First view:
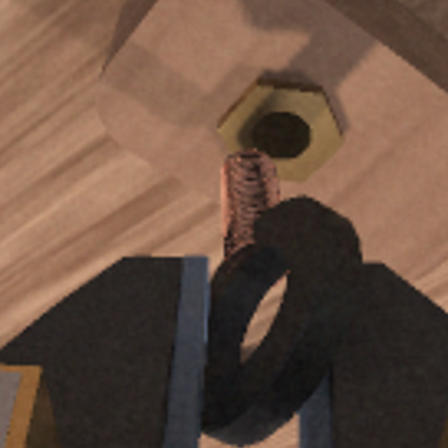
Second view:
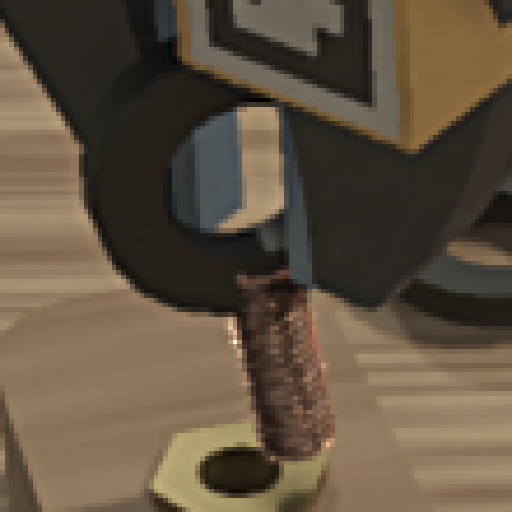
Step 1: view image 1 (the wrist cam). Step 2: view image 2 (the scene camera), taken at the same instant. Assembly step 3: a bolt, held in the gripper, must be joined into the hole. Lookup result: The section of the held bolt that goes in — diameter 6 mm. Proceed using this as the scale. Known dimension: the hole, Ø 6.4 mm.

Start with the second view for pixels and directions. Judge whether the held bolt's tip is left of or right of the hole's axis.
Right
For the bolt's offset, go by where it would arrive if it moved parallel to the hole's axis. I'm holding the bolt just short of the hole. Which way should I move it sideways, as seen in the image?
Left.
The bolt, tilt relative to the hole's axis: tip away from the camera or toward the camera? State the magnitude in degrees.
Away, 3 deg
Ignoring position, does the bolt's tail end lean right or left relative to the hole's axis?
Left
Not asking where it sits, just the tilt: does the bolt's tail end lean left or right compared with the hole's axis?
Left
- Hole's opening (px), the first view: [281, 136]
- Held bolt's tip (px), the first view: [248, 171]
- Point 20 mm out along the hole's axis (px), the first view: [283, 265]
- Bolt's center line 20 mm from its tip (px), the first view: [259, 288]
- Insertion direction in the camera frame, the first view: [0.01, -0.73, 0.69]
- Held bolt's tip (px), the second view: [296, 438]
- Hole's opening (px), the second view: [239, 471]
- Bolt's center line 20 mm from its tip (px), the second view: [250, 218]
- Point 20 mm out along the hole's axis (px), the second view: [226, 243]
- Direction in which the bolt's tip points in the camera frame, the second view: [0.11, 0.72, 0.69]
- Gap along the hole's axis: 2.9 mm
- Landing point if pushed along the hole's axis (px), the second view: [298, 470]
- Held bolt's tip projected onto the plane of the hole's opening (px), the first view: [248, 155]
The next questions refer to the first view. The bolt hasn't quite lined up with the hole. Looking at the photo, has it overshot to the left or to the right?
It has overshot to the left.
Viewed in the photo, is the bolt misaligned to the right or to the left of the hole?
Left
